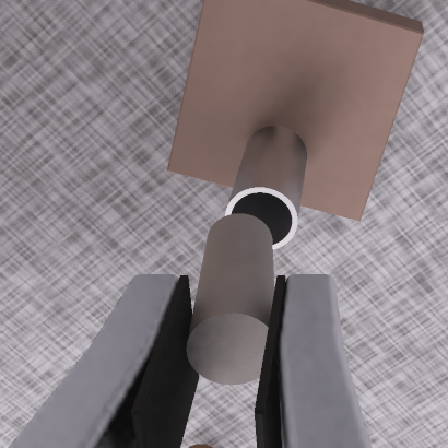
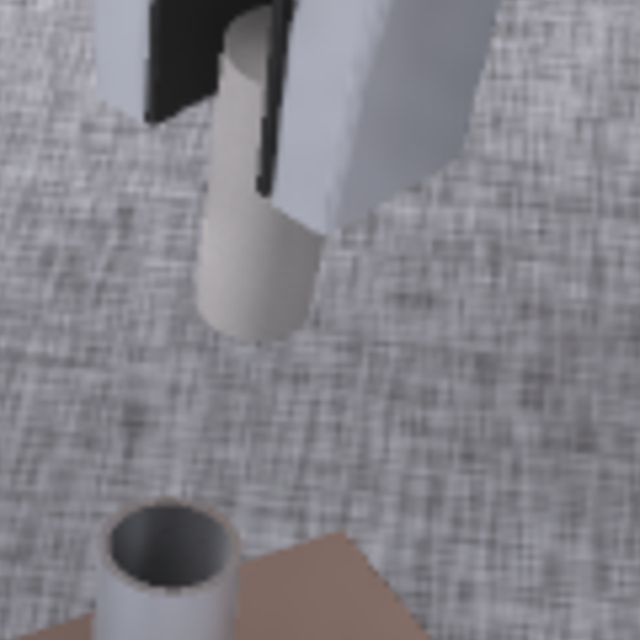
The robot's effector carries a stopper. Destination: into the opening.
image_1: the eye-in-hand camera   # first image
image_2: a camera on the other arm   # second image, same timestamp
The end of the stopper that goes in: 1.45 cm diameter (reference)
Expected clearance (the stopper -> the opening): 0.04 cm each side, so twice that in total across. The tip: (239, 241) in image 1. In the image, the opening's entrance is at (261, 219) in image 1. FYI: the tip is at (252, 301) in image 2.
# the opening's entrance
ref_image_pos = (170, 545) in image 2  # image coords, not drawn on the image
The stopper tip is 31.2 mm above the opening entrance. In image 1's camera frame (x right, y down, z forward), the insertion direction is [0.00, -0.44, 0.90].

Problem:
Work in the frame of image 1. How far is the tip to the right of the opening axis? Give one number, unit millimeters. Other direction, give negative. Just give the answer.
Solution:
-4
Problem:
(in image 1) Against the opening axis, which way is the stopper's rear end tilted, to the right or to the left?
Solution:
Right
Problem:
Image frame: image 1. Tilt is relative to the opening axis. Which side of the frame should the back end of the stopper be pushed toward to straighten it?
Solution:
Left
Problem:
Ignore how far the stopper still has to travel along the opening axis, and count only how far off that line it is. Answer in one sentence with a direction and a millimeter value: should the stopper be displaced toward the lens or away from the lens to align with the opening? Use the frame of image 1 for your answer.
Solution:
It should be displaced 11 mm away from the lens.
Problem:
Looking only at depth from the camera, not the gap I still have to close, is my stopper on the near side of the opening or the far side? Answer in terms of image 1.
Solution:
It's on the near side.
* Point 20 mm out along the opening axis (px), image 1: (252, 262)
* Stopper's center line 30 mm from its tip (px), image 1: (233, 329)
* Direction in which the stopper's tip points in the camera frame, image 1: [-0.09, -0.46, 0.88]
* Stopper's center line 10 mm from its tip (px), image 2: (263, 235)
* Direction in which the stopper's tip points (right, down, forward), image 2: [-0.07, 0.58, 0.81]
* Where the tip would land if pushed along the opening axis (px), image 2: (234, 500)
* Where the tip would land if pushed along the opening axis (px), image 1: (256, 176)
